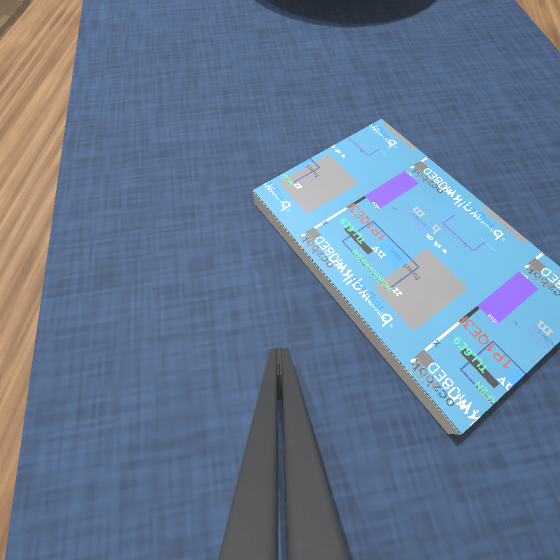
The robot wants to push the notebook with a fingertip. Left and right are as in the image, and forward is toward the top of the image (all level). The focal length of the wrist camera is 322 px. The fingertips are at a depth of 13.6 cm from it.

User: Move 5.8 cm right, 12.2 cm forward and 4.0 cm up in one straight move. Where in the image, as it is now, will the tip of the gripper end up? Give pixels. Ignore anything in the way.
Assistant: (403, 78)

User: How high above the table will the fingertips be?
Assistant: 4.8 cm

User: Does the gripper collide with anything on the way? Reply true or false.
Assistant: false

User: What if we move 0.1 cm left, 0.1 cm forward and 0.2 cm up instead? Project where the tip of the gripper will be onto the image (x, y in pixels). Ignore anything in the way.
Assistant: (277, 356)

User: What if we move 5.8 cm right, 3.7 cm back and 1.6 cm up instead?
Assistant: (454, 462)
